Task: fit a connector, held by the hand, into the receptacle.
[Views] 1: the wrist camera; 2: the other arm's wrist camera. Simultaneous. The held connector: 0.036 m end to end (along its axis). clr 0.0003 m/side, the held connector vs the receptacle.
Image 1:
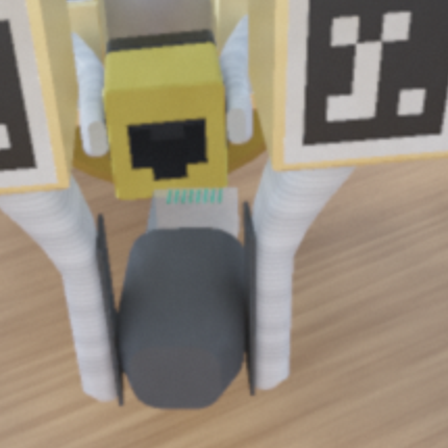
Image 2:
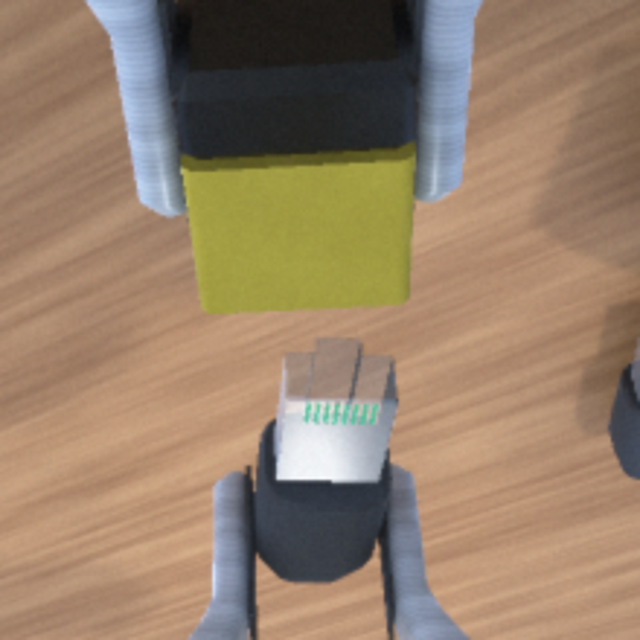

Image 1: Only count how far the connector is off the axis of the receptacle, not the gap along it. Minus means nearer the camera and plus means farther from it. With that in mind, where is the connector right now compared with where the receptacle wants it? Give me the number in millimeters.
+1.1 mm
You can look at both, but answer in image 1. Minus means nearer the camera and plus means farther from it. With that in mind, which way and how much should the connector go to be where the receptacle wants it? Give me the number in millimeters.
-1.1 mm
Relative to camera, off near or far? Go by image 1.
Far
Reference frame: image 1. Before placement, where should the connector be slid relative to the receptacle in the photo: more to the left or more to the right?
It should be slid more to the left.
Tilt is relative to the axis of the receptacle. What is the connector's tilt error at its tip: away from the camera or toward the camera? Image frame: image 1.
The tip is off by 3° toward the camera.
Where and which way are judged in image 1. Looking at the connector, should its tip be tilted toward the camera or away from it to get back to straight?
away
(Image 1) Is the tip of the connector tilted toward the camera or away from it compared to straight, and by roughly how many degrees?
Toward the camera, 3°
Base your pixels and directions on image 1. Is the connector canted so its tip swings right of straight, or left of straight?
Right
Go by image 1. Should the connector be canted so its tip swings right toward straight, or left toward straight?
Left
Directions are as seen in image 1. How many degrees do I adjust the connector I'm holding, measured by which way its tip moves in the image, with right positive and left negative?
-7°
